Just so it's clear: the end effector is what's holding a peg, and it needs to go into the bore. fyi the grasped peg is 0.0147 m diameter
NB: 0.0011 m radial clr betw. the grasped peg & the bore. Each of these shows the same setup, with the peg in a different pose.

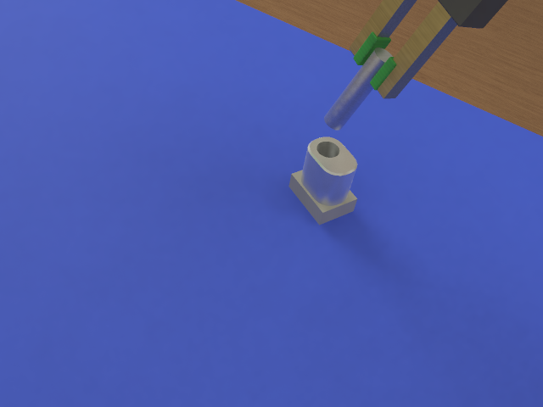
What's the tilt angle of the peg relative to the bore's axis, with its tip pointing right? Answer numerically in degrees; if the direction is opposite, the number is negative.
-19
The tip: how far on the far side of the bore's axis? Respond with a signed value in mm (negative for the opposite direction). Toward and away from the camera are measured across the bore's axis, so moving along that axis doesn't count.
3.1
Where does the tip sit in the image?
x=333, y=122
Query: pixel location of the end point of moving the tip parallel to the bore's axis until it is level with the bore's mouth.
x=327, y=146
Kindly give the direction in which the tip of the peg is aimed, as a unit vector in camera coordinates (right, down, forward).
[-0.44, 0.58, 0.68]
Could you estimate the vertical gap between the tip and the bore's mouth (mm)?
22.9

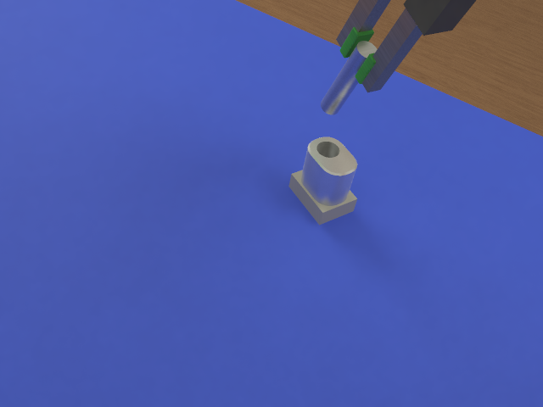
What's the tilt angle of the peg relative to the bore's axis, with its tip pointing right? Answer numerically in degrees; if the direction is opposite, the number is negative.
-14
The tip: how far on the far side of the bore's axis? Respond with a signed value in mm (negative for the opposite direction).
25.8
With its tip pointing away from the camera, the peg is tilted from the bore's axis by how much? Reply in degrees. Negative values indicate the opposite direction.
10
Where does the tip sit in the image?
x=329, y=106
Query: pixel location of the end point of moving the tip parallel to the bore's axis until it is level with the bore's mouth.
x=325, y=124
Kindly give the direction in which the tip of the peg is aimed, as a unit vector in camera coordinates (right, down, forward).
[-0.30, 0.46, 0.84]
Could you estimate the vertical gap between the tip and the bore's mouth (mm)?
17.6

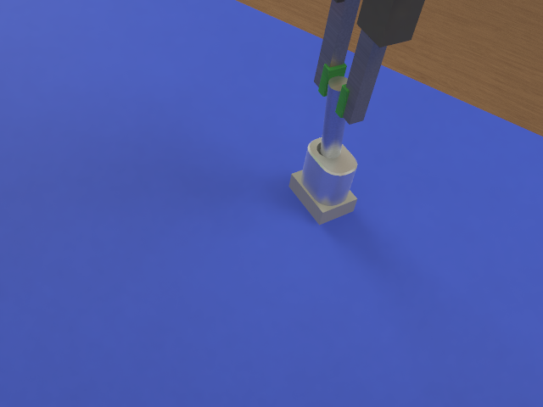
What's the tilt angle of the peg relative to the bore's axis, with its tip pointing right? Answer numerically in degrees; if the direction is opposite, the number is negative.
5
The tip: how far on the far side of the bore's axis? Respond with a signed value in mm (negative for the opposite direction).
-2.1
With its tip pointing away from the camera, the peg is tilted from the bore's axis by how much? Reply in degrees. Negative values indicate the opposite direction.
4
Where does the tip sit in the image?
x=330, y=151
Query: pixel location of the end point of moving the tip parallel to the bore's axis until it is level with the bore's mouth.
x=330, y=152
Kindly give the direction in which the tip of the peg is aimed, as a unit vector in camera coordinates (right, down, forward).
[-0.02, 0.62, 0.78]
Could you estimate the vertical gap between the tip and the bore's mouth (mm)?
1.0

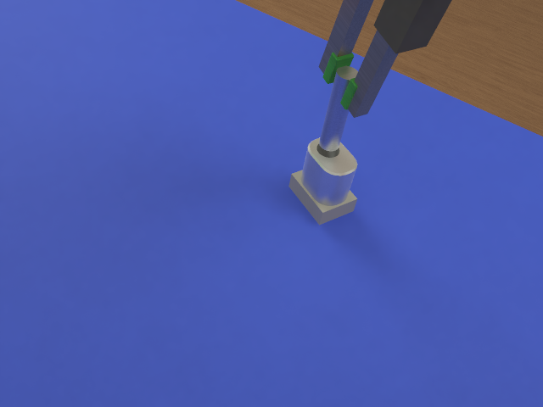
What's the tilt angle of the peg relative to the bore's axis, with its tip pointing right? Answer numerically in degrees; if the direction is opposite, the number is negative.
0
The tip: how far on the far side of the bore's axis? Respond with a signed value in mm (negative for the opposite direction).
0.3
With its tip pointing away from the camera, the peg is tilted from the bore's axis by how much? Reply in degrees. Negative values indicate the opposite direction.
0
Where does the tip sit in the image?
x=329, y=144
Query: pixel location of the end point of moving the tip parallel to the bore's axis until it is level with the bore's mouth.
x=327, y=149
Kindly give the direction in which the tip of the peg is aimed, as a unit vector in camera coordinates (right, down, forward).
[-0.12, 0.66, 0.74]
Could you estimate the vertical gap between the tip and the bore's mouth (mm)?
4.9

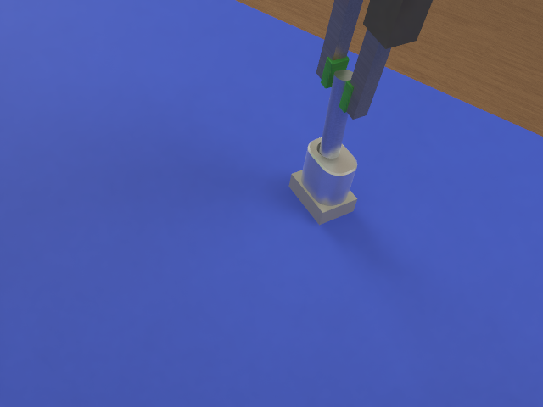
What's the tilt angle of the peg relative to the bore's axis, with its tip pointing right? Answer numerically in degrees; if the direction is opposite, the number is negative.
3
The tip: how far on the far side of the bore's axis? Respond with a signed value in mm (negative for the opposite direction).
-3.6
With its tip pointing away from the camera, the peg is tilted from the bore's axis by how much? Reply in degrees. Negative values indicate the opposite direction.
-6
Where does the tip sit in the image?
x=329, y=152
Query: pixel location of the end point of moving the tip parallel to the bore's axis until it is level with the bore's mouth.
x=329, y=153
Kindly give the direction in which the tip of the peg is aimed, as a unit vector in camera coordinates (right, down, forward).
[-0.10, 0.74, 0.66]
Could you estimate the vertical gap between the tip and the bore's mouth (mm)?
1.0

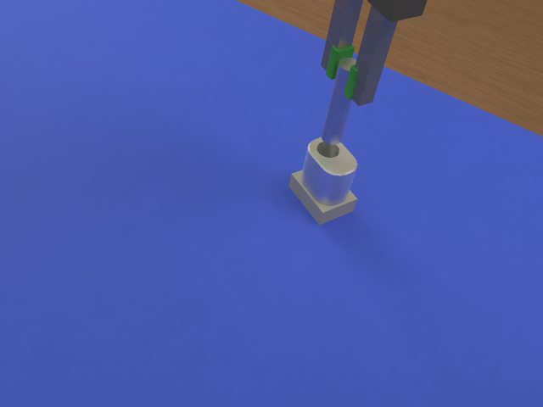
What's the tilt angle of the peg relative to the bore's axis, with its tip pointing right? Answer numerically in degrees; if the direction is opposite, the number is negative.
0
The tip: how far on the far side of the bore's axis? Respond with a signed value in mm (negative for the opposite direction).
0.0
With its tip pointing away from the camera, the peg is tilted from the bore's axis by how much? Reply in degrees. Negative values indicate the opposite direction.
0
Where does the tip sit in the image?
x=331, y=137
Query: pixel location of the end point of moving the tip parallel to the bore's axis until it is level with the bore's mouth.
x=328, y=149
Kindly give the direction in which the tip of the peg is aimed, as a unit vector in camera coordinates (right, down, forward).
[-0.12, 0.66, 0.74]
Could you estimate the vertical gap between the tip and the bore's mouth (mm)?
11.6

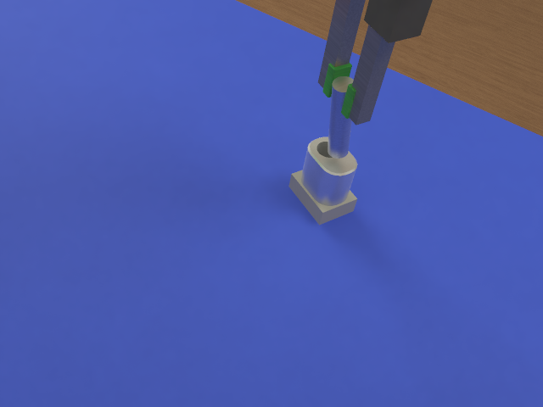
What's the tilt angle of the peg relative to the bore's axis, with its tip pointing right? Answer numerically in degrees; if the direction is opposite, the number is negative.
7
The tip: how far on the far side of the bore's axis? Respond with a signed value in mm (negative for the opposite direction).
-7.1
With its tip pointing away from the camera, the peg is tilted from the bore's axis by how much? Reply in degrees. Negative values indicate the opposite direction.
7
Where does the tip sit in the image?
x=337, y=150
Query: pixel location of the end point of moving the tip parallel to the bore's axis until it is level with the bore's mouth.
x=335, y=158
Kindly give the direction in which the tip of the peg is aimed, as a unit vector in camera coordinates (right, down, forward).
[0.03, 0.59, 0.81]
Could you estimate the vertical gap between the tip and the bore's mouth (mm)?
7.7
